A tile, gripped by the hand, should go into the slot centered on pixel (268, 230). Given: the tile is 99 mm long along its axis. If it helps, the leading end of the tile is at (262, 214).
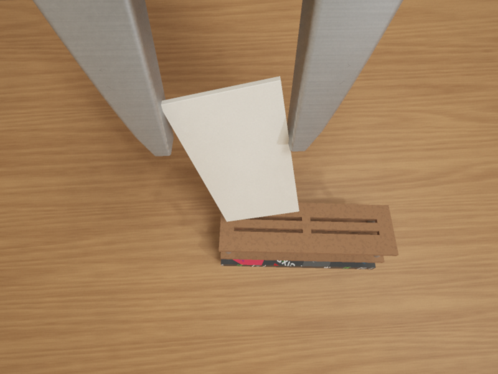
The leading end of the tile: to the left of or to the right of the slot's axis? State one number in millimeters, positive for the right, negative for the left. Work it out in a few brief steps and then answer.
Tip at (262, 214), slot at (268, 230)
Gap along the axis ≈ 16.7 mm
Pushed straight in, it lands at (260, 223)
Its miss has a component of 9.2 px to the left
Scale that way ≈ 1.44 px/mm
Offset = 9.2 / 1.44 = 6.4 mm
So: -6.4
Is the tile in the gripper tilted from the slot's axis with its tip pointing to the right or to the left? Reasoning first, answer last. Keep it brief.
Tip at (262, 214)
50 mm back along its center line: (245, 168)
If it were straight, that would be at (269, 179)
The difference has a component of 25.5 px to the left
At about 1.97 px/mm, that's 25.5 / 1.97 = 12.9 mm
Its rear end leans asin(12.9 / 50) = 15° that way, so its tip points to the right
So: Right
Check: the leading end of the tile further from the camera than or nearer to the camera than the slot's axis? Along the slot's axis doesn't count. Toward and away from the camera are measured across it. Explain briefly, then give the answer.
Tip at (262, 214), slot at (268, 230)
Gap along the axis ≈ 16.7 mm
Pushed straight in, it lands at (260, 223)
Its miss has a component of 4.6 px further from the camera
Scale that way ≈ 1.37 px/mm
Offset = 4.6 / 1.37 = 3.4 mm
So: Further
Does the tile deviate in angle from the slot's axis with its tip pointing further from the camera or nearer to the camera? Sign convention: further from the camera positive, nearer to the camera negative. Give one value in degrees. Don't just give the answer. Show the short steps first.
Tip at (262, 214)
50 mm back along its center line: (245, 168)
If it were straight, that would be at (269, 179)
The difference has a component of 6.4 px further from the camera
At about 1.74 px/mm, that's 6.4 / 1.74 = 3.7 mm
Its rear end leans asin(3.7 / 50) = 4° that way, so its tip points nearer to the camera
So: -4
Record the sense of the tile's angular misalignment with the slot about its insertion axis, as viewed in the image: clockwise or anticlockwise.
anticlockwise
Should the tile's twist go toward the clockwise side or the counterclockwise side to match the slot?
clockwise
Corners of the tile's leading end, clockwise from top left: (226, 218), (298, 207), (299, 211), (226, 221)
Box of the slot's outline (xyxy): [233, 227, 302, 233]
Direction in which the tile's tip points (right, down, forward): [0.20, 0.55, 0.81]
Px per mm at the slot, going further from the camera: 1.4
